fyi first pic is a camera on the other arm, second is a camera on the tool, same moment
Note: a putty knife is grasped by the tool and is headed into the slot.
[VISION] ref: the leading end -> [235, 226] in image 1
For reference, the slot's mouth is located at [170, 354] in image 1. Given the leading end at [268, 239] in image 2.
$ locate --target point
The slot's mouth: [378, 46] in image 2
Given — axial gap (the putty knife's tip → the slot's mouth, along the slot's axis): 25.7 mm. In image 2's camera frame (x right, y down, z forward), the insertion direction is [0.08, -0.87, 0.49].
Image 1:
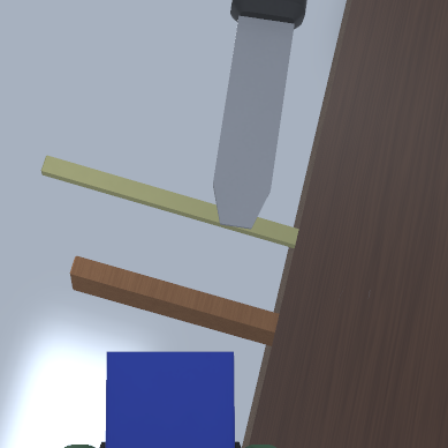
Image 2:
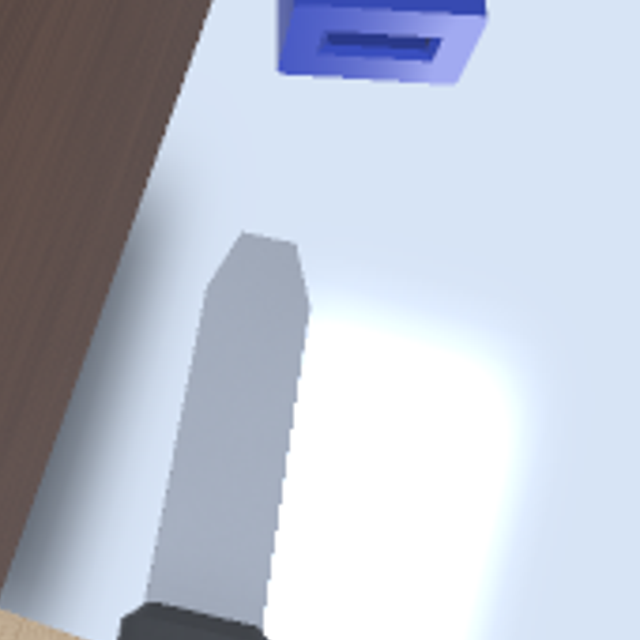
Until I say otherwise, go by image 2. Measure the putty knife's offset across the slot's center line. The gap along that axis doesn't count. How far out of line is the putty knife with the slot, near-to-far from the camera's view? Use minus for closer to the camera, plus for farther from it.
+1.2 mm

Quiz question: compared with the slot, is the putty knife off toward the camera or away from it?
Away from it

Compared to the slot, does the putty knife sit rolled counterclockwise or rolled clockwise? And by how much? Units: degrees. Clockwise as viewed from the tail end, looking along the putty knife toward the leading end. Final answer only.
0°

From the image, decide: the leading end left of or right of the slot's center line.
left

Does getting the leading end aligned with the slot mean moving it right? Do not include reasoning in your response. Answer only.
yes

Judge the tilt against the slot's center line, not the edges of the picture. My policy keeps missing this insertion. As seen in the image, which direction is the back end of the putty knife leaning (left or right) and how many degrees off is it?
Left, 9 degrees
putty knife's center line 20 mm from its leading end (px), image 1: [249, 130]
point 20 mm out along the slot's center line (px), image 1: [170, 249]
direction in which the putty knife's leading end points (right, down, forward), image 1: [-0.15, 0.98, -0.11]
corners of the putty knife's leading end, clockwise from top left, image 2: [241, 231], [295, 243], [294, 246], [240, 235]
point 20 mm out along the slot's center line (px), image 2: [388, 184]
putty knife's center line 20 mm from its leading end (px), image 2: [240, 398]
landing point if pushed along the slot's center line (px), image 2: [266, 62]
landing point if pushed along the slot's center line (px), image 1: [237, 356]

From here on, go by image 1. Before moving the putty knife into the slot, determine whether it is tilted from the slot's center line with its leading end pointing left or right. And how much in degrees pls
9° left

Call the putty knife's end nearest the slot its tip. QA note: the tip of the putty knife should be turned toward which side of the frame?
Right

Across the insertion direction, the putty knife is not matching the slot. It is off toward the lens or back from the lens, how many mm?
Back from the lens, 5.0 mm.

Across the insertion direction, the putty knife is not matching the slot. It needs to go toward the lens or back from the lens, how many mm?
Toward the lens, 5.0 mm.
